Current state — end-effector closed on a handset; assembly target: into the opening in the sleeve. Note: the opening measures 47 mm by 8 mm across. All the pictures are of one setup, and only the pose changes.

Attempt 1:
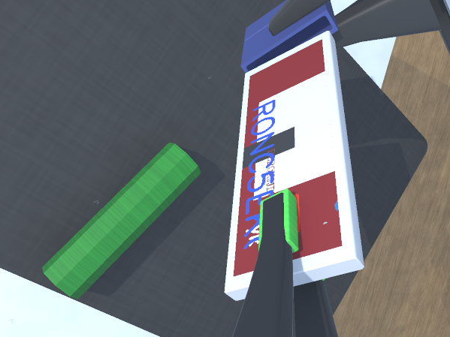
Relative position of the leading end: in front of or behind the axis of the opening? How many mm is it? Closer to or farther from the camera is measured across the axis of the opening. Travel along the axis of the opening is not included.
0.0 mm

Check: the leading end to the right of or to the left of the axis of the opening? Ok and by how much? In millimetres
0.0 mm

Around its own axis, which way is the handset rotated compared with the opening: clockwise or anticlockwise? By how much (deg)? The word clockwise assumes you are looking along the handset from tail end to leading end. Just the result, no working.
Clockwise, 3 deg

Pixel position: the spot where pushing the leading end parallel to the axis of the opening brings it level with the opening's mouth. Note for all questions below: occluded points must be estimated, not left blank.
(287, 48)

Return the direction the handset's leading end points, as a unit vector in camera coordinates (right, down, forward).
[0.05, -0.77, 0.64]

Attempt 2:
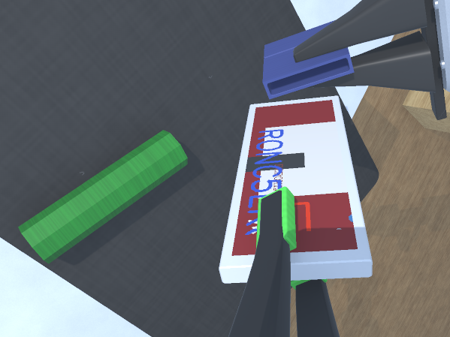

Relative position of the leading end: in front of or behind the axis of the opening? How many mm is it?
Behind, 0.9 mm

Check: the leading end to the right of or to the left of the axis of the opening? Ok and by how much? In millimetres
Left, 8.8 mm

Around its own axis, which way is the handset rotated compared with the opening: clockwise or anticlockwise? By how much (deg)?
Clockwise, 12 deg

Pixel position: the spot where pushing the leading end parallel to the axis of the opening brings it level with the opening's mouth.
(292, 80)

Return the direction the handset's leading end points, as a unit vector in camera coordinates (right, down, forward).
[0.08, -0.58, 0.81]

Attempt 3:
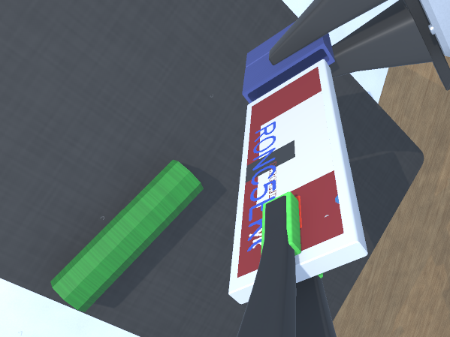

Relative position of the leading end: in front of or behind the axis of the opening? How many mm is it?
0.0 mm

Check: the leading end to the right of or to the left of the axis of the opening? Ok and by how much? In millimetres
0.0 mm

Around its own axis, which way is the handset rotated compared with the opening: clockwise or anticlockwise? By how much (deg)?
0 deg

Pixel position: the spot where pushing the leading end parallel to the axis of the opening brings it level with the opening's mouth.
(287, 78)

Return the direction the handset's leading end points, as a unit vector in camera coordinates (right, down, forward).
[0.04, -0.66, 0.75]

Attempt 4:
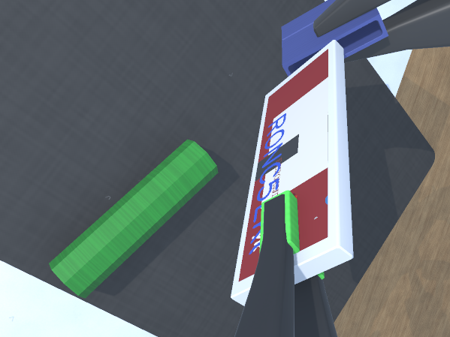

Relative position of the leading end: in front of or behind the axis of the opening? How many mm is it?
Behind, 6.7 mm

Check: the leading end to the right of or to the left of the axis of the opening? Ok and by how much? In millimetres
Left, 16.7 mm

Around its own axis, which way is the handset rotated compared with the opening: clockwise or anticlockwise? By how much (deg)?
Anticlockwise, 15 deg

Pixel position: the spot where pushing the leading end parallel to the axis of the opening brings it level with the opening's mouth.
(302, 71)

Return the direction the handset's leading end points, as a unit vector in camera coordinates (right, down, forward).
[0.12, -0.72, 0.69]
